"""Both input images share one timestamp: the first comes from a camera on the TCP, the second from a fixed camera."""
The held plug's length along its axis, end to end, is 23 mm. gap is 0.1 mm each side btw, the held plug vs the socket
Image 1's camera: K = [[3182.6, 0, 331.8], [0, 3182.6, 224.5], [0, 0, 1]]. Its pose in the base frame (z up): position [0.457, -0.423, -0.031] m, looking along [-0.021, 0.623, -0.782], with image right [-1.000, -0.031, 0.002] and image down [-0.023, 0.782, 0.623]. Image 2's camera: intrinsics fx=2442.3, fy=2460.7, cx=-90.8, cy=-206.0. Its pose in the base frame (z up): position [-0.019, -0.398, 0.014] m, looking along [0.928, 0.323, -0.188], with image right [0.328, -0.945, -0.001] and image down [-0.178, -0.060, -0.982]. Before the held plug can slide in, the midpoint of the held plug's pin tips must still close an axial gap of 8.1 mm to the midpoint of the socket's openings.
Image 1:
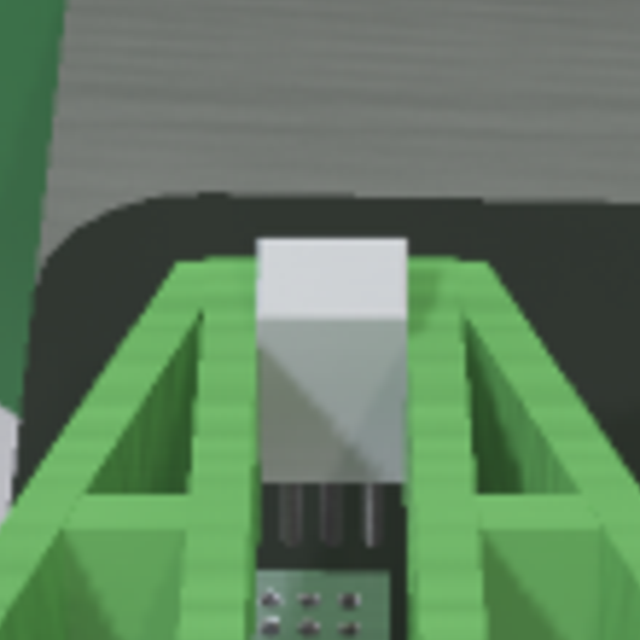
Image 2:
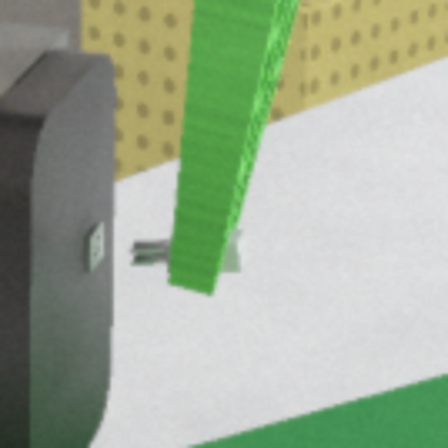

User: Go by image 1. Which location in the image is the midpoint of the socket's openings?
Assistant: (309, 614)
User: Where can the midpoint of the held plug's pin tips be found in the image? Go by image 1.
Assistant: (332, 525)
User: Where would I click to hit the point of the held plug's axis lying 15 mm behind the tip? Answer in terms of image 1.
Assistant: (332, 368)
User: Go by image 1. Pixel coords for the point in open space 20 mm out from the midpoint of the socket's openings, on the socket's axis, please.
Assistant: (318, 381)
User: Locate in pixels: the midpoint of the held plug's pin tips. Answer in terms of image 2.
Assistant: (133, 253)
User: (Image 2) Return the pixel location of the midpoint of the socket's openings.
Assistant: (96, 246)
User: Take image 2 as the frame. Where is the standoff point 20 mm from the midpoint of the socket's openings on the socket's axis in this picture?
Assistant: (190, 258)
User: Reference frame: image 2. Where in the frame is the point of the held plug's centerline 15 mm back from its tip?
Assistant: (203, 251)
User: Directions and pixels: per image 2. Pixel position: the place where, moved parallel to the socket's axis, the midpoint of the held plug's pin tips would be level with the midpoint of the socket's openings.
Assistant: (95, 248)
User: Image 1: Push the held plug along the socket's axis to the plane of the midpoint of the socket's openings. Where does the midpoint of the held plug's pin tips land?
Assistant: (328, 616)
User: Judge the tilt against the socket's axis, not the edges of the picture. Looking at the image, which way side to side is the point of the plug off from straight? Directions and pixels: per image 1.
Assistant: Right
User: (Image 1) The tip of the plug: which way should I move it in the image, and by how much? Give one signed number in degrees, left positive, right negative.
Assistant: 1.6°
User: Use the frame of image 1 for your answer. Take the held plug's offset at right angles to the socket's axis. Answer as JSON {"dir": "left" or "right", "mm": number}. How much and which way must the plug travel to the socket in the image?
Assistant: {"dir": "left", "mm": 1}
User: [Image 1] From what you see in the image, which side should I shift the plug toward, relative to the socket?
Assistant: The left
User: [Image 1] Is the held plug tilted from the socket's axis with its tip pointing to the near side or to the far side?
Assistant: far side
